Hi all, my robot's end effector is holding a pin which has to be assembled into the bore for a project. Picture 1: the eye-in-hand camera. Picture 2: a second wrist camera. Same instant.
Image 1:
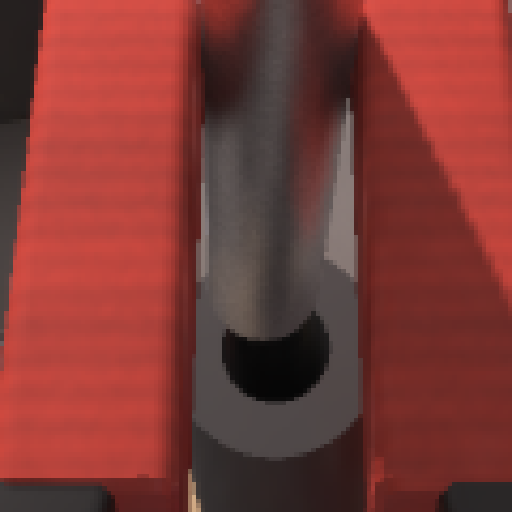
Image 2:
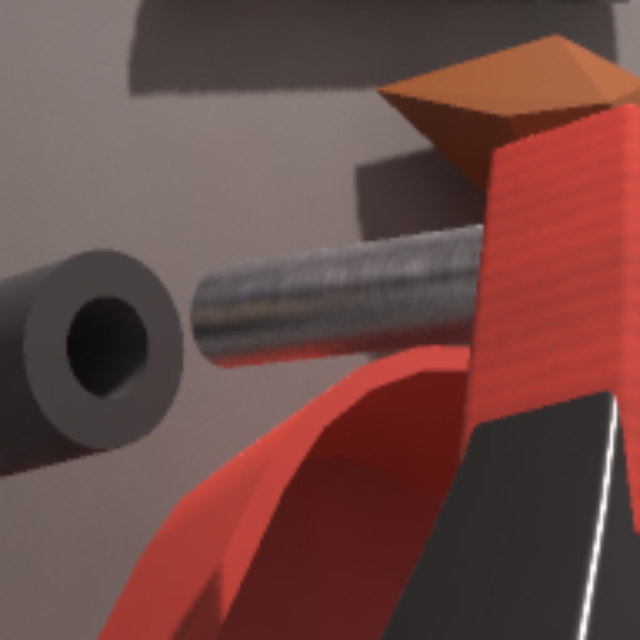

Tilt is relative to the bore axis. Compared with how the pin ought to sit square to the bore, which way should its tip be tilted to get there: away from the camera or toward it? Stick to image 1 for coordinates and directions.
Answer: Toward it
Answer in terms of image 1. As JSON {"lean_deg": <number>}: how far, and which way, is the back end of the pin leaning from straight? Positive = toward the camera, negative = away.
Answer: {"lean_deg": 6}
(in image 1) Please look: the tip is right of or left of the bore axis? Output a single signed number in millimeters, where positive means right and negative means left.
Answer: -0.7
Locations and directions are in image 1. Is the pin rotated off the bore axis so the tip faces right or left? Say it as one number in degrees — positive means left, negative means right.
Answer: 2
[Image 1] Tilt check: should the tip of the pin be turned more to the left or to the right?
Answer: right
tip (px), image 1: [263, 282]
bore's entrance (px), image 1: [275, 347]
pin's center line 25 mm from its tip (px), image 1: [270, 170]
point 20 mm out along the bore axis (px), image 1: [269, 251]
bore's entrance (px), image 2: [109, 346]
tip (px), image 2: [229, 315]
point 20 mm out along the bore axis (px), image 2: [267, 299]
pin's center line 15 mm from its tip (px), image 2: [360, 298]
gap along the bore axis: 16.3 mm
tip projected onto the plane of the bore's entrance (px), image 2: [101, 352]
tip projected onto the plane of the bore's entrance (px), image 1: [269, 358]
